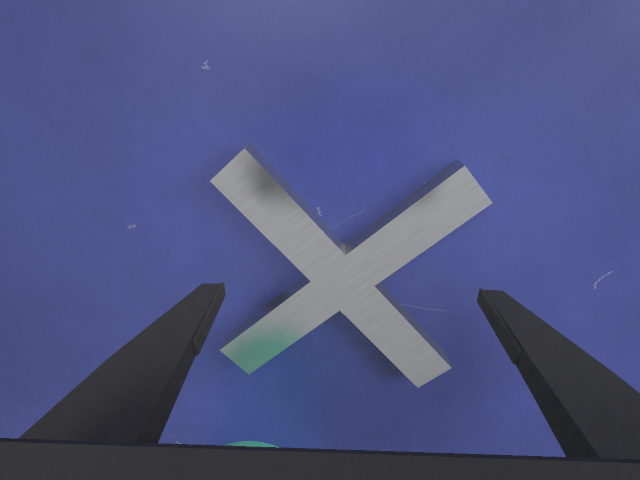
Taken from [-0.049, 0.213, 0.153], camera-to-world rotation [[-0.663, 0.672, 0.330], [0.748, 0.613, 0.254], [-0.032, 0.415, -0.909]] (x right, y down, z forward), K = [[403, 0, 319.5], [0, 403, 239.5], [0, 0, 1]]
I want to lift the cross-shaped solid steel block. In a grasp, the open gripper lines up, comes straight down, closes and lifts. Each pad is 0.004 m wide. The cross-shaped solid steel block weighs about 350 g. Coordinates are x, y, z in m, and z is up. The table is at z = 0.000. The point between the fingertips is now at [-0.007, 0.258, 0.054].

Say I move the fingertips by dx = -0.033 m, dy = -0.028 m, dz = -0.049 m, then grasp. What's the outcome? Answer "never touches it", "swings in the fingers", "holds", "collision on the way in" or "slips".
never touches it

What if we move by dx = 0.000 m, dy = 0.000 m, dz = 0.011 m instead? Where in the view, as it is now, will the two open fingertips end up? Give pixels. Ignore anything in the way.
[215, 310] and [491, 316]
